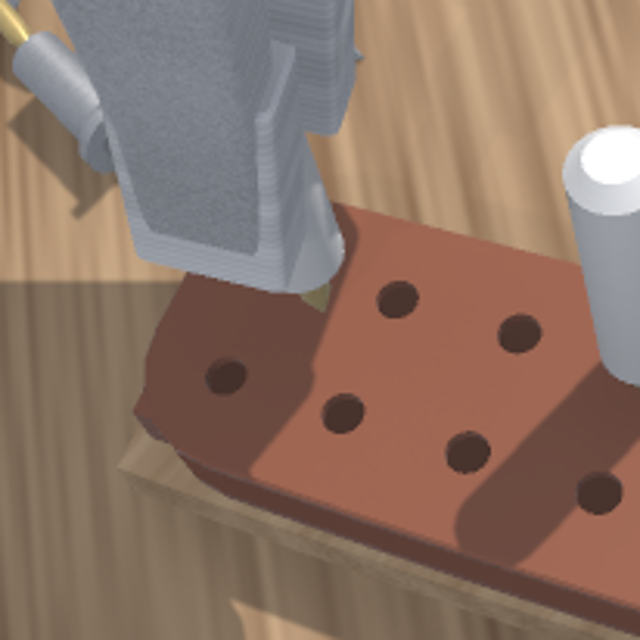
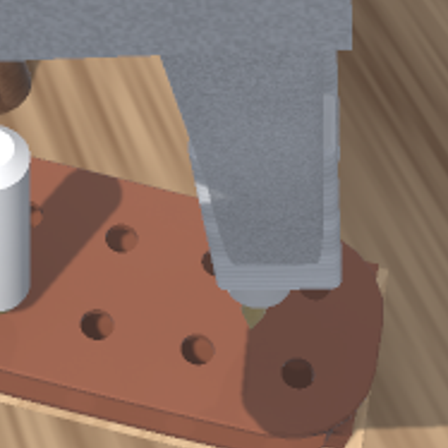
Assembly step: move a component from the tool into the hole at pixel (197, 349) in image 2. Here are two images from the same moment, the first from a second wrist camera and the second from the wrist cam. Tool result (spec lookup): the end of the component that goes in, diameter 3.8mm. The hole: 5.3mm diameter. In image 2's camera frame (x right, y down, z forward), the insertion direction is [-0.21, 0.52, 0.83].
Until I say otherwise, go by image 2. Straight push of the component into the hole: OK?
Not yet. Swing the component's tail end 5.3 degrees to the right, pivoting on its tip. Move the component 6.9 mm to the left and 5.4 mm toward the viewer. Then push it straight in.
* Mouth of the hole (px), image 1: (397, 299)
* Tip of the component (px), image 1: (323, 310)
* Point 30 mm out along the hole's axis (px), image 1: (337, 154)
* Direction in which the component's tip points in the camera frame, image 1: [0.18, 0.51, 0.84]
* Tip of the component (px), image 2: (251, 327)
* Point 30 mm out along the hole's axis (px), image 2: (223, 253)
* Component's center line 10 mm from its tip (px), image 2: (255, 294)
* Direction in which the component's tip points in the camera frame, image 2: [-0.13, 0.57, 0.81]
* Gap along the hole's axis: 1.9 mm
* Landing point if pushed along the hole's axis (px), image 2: (249, 332)
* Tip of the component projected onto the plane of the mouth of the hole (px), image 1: (327, 318)
